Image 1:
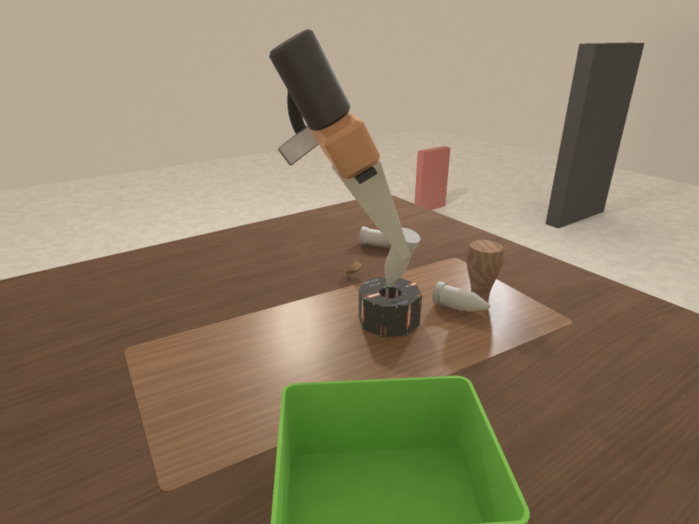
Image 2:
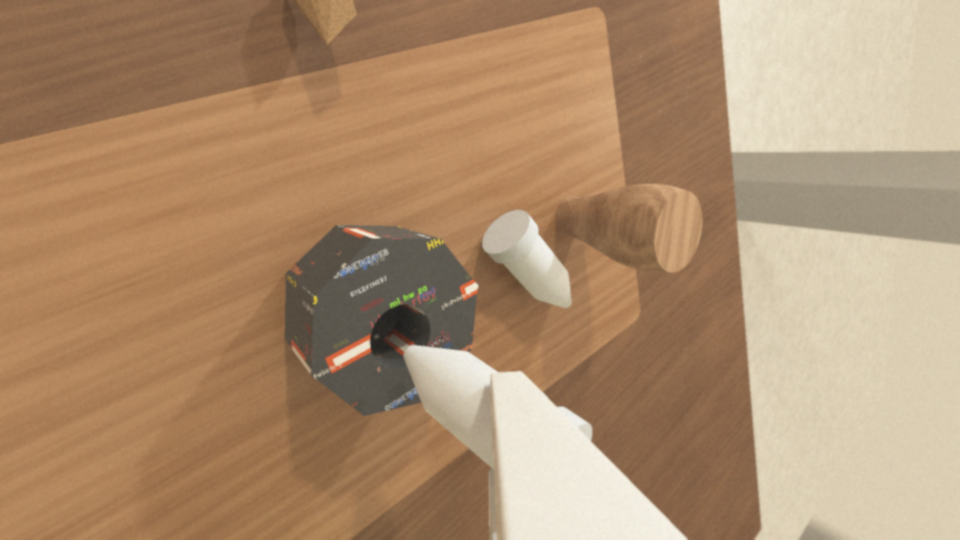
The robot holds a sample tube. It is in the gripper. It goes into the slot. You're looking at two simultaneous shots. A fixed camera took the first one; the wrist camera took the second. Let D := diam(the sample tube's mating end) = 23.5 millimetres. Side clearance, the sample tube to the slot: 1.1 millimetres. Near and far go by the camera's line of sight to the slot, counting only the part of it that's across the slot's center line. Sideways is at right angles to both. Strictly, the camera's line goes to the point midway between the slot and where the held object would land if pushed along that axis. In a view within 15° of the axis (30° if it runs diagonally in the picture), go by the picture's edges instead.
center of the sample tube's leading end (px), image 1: (388, 283)
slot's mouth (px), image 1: (390, 292)
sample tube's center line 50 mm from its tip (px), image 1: (402, 247)
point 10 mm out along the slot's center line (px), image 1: (390, 284)
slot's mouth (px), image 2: (401, 336)
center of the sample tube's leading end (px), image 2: (410, 352)
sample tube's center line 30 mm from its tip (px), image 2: (469, 397)
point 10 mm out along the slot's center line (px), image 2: (413, 345)
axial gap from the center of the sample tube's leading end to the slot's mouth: 12 mm
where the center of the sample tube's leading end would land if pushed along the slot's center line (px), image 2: (395, 341)
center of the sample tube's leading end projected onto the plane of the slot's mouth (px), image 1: (388, 293)
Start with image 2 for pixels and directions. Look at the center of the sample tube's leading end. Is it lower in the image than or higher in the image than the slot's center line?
lower
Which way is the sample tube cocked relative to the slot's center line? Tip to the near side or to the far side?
near side
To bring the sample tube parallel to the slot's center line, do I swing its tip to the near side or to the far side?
far side
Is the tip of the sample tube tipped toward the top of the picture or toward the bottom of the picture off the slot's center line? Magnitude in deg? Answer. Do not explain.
0°
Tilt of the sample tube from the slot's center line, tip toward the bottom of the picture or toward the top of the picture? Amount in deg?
0°
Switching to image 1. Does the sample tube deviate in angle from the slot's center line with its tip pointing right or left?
left
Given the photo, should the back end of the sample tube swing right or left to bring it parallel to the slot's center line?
left
